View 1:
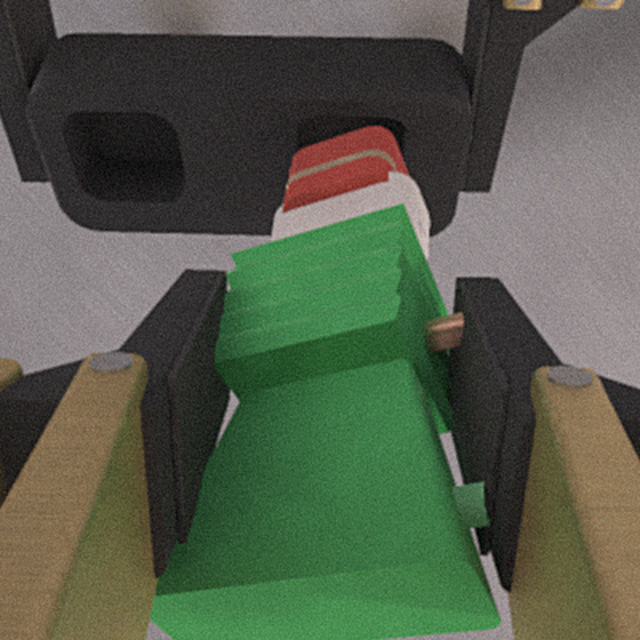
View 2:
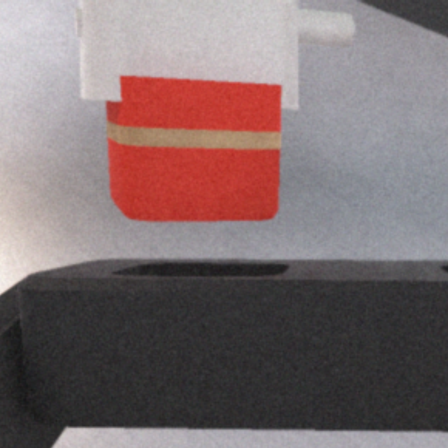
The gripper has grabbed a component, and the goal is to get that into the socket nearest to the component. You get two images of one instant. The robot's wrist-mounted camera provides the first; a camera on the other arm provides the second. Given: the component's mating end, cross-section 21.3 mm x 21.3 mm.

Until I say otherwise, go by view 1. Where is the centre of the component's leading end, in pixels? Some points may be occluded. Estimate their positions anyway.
(355, 179)
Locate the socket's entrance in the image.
(350, 164)
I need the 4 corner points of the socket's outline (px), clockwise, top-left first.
(291, 115), (412, 117), (402, 208), (294, 205)
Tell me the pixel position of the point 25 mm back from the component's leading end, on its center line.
(347, 257)
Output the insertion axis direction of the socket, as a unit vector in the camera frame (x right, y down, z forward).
[0.05, -0.80, 0.59]
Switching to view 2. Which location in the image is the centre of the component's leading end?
(192, 209)
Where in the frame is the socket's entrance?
(206, 269)
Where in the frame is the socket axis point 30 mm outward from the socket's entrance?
(200, 57)
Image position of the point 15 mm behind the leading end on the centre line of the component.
(191, 99)
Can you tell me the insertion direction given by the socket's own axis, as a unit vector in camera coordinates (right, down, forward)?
[-0.01, 0.98, 0.21]
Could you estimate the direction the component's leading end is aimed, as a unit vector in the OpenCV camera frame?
[-0.05, 0.94, 0.34]
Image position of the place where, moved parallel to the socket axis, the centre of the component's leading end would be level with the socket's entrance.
(194, 270)
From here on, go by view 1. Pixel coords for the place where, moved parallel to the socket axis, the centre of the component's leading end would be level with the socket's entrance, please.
(355, 151)
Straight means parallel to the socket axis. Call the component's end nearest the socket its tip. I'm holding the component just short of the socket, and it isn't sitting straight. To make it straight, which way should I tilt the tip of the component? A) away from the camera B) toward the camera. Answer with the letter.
B
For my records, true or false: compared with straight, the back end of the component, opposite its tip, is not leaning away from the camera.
True
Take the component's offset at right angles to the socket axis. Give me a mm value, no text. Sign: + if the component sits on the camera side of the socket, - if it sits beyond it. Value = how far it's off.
3.5
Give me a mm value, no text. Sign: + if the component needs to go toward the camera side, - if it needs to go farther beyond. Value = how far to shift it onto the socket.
-3.5
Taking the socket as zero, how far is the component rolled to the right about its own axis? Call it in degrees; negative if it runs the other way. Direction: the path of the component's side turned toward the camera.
-23
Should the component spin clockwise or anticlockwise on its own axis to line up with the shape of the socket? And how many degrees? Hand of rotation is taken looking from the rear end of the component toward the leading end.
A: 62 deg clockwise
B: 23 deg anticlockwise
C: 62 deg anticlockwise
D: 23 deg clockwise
D
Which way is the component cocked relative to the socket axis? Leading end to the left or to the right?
right
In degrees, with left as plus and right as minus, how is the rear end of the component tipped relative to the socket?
+3°
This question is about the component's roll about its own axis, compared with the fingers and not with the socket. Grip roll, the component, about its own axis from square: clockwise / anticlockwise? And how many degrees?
23 deg anticlockwise
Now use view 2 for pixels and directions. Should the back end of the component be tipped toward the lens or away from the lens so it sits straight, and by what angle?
Away from the lens, 8°
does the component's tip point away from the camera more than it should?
yes
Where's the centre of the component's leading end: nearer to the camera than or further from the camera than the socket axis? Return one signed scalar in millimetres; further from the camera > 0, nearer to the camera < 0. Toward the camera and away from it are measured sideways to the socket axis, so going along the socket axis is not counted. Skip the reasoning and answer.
-3.3
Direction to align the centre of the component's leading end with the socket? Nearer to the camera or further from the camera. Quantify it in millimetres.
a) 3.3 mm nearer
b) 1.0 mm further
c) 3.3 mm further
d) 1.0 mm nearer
c
